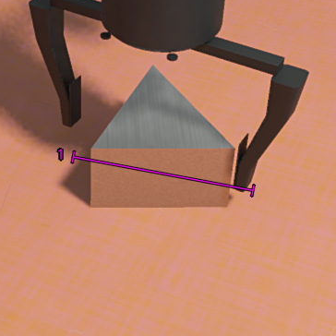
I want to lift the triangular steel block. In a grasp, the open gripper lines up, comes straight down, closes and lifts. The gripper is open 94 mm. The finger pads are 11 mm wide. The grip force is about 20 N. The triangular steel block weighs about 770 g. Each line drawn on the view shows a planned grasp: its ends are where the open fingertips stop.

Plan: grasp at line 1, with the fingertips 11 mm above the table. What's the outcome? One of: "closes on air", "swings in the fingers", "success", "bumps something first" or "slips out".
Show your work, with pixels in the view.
Open fingertips: (73, 156) and (252, 190)
Way in: clear.
The fingers overlap it by 27 mm from their tips.
Width at the pads: 63 mm
Once gripped, the pads press on it about 5° from head-on.
Weight: about 770 g
Center of mass: (157, 147), 15 mm horizontally from the middle of where it's gripped
The pads can hold that.
Answer: success
